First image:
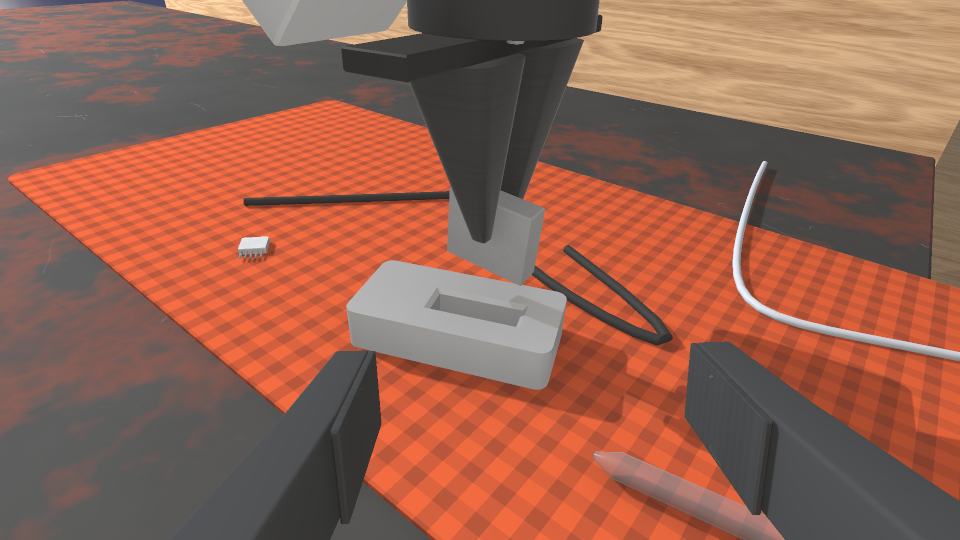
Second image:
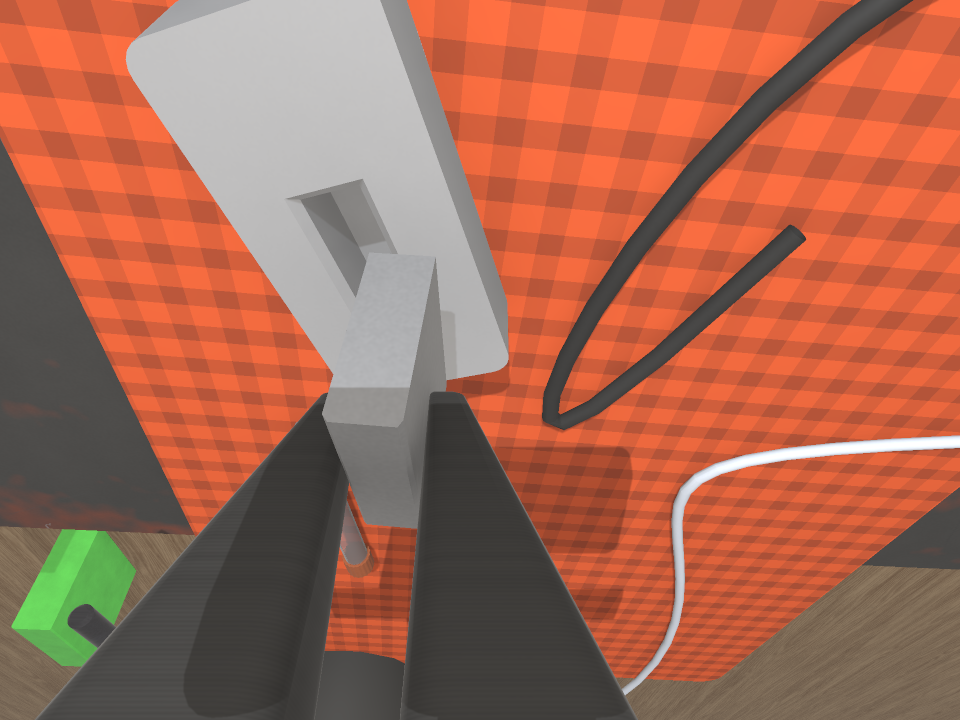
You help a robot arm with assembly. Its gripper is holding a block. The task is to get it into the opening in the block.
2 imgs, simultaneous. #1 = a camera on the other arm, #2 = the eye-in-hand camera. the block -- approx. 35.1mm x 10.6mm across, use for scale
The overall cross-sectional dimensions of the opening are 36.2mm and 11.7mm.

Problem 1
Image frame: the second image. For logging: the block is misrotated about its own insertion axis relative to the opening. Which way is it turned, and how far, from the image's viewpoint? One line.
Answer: clockwise 16 degrees

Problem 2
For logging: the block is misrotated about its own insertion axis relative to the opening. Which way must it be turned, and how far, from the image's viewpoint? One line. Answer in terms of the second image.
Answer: counterclockwise 16 degrees

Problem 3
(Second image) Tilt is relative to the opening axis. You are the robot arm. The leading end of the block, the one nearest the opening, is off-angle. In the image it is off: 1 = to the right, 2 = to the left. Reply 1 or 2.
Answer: 1

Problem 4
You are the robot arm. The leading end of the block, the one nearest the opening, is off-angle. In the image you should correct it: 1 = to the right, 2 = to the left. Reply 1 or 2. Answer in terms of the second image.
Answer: 2

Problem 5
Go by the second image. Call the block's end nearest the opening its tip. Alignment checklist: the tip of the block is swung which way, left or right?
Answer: right

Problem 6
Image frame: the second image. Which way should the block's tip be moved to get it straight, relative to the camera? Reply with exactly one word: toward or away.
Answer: away

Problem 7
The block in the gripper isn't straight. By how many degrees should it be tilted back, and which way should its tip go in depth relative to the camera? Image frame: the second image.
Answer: 7°, tip away from the camera

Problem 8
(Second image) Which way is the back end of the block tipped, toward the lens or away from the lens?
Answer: Away from the lens

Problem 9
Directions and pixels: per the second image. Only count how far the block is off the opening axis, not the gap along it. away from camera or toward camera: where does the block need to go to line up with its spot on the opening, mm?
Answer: away from camera, 3 mm

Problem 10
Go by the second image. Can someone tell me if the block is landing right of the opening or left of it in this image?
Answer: It's landing right of it.
